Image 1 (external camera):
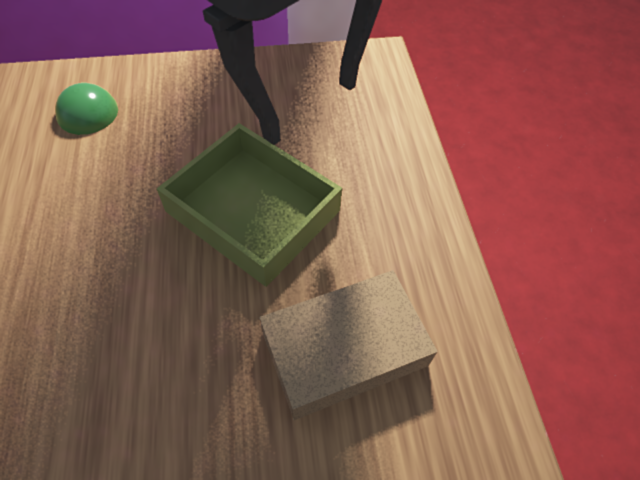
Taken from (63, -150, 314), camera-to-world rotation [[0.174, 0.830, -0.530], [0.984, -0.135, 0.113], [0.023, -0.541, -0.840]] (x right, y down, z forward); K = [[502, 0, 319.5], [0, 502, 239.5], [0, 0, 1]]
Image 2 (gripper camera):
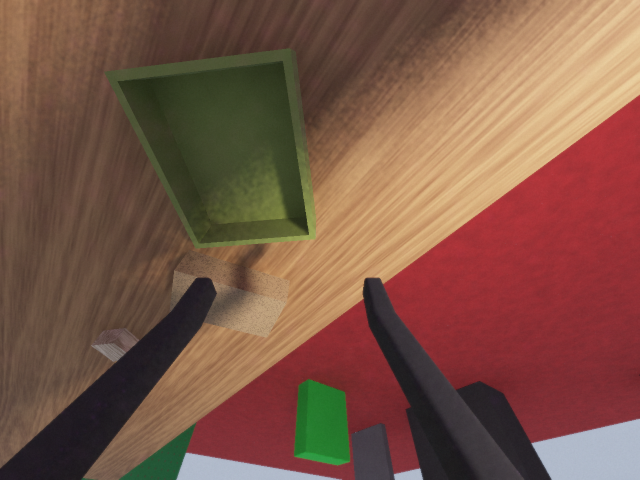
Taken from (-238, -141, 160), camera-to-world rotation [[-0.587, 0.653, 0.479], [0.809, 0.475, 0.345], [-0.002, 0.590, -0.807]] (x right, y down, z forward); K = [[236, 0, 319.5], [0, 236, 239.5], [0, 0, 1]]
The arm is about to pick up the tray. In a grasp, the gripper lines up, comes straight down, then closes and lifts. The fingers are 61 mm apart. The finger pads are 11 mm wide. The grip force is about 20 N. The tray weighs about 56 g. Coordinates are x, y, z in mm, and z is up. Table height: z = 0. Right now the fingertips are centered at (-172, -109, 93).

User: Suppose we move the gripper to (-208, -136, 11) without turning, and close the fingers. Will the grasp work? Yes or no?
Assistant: Yes
